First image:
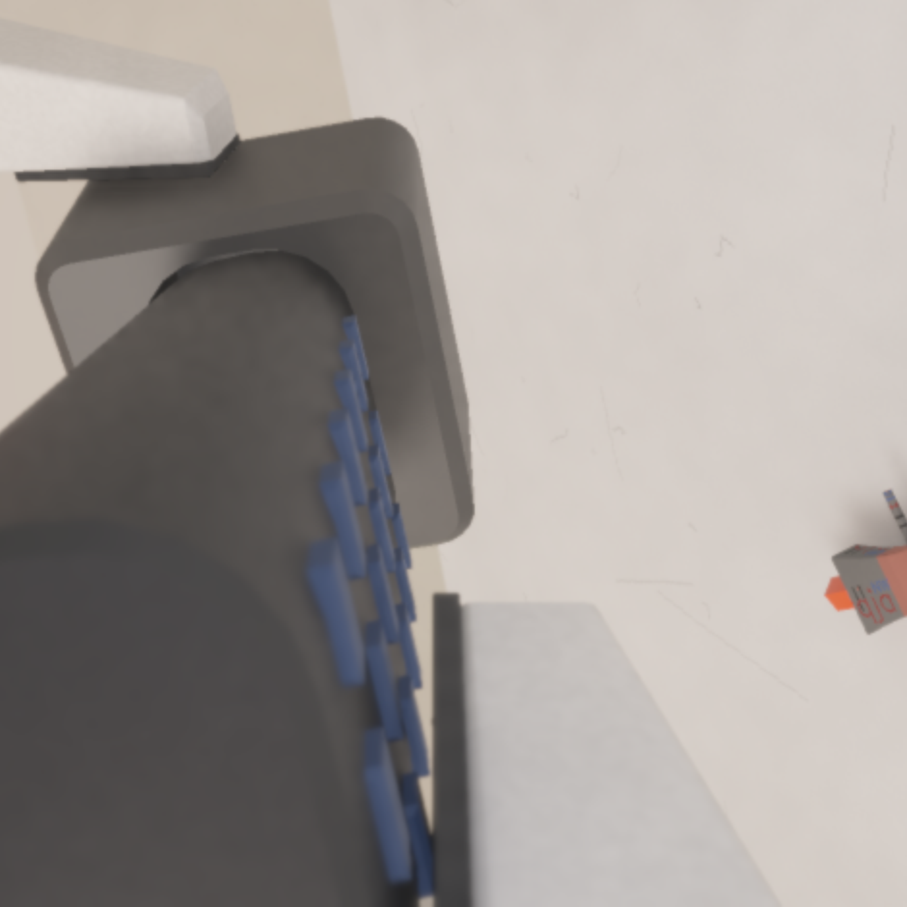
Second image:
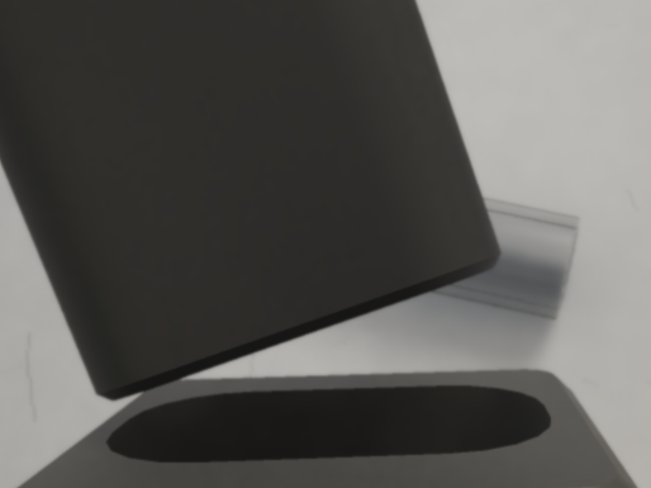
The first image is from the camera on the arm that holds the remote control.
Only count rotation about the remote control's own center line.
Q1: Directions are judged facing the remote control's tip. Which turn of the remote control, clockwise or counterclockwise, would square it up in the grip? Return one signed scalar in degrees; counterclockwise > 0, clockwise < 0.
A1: +12

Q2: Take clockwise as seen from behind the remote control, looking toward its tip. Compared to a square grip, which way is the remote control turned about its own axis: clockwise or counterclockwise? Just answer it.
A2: Counterclockwise

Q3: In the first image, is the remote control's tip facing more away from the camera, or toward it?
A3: Away

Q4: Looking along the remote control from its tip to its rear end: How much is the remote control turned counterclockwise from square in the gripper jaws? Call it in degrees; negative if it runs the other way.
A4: -12
